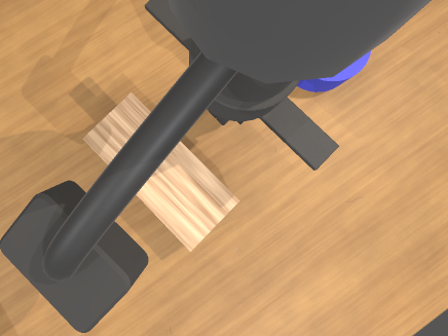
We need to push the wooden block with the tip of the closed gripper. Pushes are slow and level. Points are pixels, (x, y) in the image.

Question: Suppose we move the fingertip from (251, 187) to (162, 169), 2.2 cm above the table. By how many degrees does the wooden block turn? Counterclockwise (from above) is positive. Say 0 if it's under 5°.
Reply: -9
